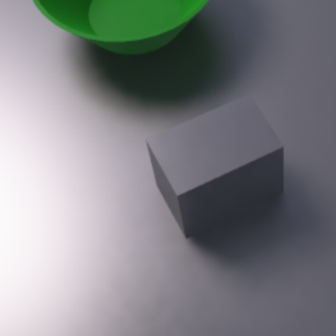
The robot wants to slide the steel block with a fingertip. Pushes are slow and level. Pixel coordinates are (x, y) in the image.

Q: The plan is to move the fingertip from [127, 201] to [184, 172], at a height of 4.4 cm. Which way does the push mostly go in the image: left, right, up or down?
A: right

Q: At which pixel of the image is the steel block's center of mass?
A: [217, 166]

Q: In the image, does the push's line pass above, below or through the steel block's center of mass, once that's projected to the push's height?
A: Through it

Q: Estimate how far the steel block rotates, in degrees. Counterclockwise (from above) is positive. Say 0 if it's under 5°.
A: 0
